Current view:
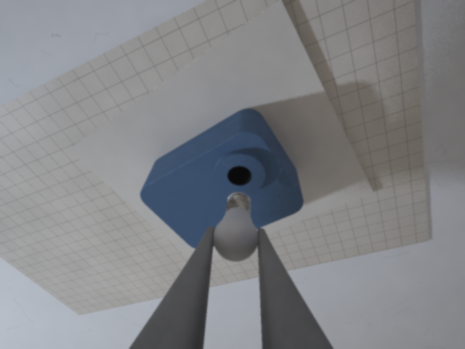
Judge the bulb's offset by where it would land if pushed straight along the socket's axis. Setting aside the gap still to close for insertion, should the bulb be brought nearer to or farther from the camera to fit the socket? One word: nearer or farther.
nearer
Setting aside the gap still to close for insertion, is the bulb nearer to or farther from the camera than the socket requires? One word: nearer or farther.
farther
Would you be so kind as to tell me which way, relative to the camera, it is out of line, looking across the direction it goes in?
Away from the camera
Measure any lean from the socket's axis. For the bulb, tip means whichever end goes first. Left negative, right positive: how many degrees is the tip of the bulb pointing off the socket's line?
2°
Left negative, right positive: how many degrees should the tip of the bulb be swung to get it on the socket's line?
-2°
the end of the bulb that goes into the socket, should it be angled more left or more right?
left
